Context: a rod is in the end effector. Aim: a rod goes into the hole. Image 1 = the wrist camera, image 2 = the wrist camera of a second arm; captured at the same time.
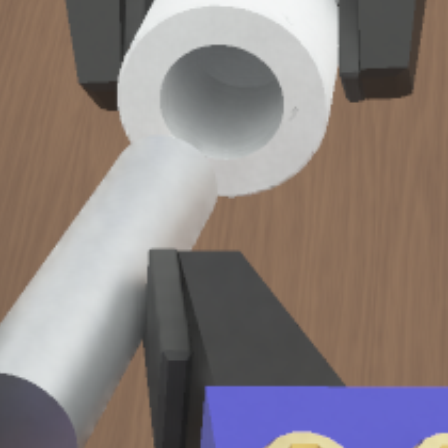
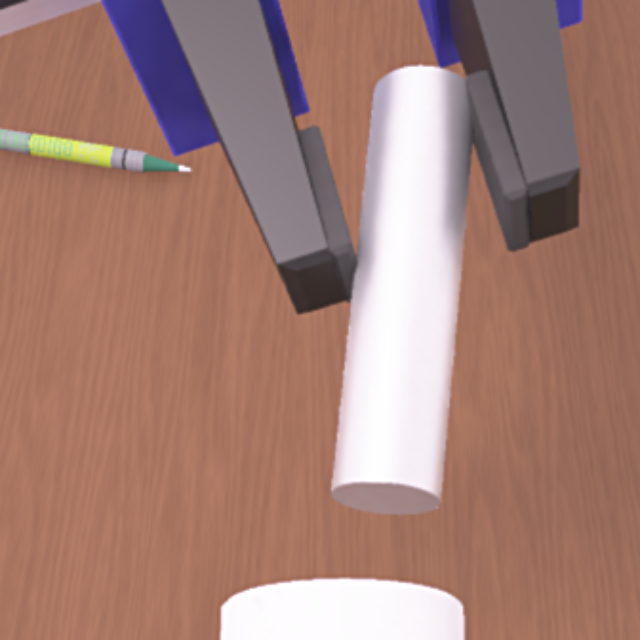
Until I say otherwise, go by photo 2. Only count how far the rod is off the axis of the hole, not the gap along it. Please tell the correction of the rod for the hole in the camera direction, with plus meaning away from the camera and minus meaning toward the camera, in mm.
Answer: -3.7 mm
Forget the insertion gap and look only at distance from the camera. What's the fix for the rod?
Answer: Move it toward the camera.
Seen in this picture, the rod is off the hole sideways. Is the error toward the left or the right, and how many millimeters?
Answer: Toward the right, 4.1 mm
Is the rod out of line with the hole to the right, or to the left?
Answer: right
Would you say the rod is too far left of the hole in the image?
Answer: No
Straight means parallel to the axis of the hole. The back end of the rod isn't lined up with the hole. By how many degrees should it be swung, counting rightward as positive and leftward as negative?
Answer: -6°
